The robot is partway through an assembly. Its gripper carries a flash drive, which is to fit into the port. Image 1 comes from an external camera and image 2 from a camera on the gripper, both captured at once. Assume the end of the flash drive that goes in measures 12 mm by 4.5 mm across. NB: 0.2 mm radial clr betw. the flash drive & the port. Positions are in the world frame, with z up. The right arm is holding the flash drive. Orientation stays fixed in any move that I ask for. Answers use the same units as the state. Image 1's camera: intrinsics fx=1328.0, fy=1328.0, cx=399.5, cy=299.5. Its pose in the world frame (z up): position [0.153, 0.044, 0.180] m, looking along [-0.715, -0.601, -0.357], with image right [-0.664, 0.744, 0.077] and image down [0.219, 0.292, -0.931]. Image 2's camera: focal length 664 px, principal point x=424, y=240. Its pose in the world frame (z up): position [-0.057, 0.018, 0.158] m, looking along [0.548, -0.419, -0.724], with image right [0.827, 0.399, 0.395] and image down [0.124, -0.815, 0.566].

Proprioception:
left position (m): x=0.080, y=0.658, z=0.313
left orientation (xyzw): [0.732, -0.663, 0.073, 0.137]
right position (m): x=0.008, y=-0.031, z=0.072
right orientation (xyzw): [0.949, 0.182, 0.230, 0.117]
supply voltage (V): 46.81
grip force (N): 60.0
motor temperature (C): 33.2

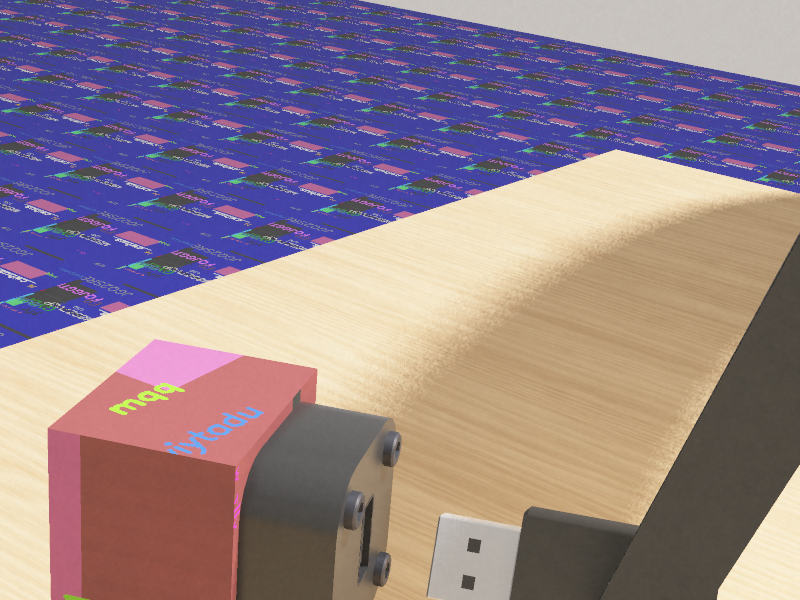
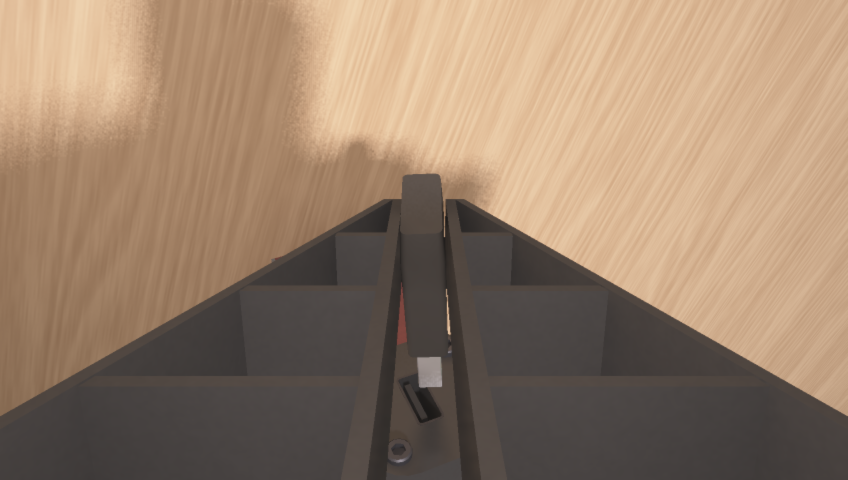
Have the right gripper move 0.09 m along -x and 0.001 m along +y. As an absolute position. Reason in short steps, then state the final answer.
Now at x=0.008, y=-0.031, z=0.072
Move by x=-0.090, y=0.001, z=0.000
x: 0.008 - 0.090 = -0.082
y: -0.031 + 0.001 = -0.030
z: 0.072 + 0.000 = 0.072
So: x=-0.082, y=-0.030, z=0.072
